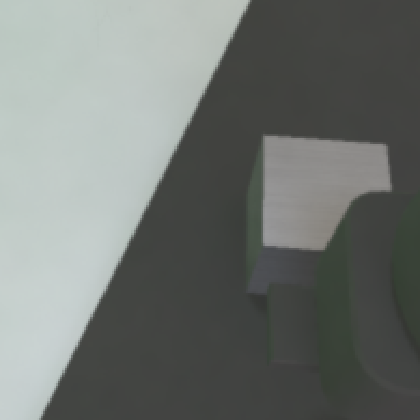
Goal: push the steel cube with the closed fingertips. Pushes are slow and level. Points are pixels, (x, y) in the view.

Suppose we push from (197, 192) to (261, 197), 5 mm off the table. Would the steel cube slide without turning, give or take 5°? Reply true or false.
false

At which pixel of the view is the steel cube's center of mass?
(313, 221)

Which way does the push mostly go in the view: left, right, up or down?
right
